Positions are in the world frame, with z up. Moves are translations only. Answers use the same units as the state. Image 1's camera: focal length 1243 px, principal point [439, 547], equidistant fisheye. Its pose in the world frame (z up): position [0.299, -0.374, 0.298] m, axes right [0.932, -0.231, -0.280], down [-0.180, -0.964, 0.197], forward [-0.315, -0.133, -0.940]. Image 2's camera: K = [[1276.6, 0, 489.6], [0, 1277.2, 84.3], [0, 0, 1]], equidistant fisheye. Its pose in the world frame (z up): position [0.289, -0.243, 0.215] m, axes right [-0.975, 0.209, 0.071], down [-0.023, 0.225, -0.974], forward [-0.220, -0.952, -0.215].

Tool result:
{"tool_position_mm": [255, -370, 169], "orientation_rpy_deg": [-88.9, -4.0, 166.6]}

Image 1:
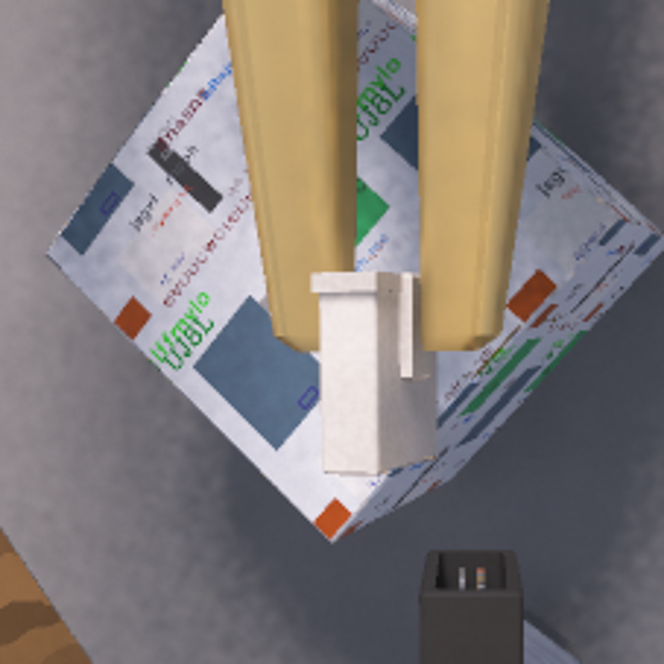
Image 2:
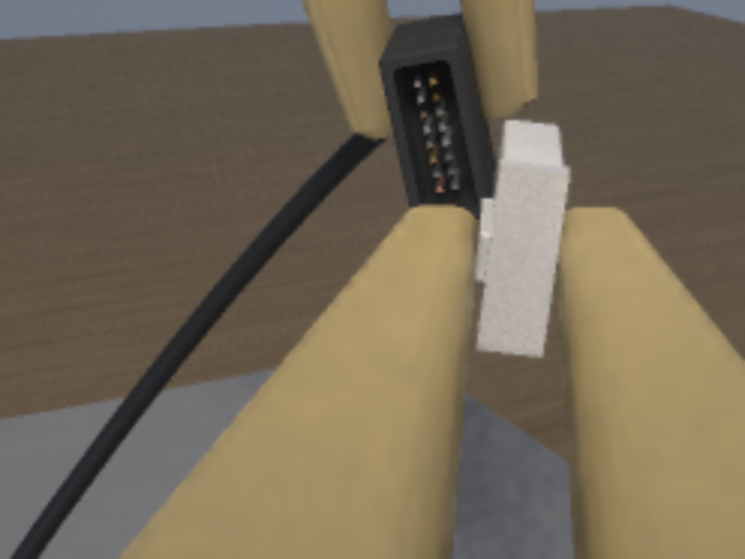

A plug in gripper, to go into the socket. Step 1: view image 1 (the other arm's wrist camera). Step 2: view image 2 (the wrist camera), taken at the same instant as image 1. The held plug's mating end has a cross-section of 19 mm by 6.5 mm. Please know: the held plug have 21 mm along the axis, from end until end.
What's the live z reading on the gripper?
169 mm
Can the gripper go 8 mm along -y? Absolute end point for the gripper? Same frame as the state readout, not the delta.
[255, -378, 169]
